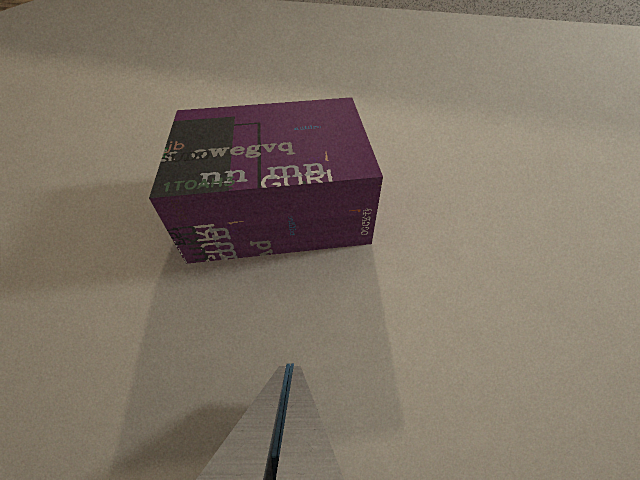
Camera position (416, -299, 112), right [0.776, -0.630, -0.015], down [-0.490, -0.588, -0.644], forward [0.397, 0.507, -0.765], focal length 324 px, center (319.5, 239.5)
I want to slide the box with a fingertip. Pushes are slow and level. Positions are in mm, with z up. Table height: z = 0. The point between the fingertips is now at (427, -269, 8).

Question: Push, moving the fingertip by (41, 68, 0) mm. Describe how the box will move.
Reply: It slides along with almost no turn.

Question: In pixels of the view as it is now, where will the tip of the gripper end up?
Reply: (277, 206)

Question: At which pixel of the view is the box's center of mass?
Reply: (273, 176)

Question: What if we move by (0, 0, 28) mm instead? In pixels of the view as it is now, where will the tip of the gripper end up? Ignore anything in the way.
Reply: (281, 351)

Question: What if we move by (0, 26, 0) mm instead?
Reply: (246, 324)

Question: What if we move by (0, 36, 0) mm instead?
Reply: (233, 303)
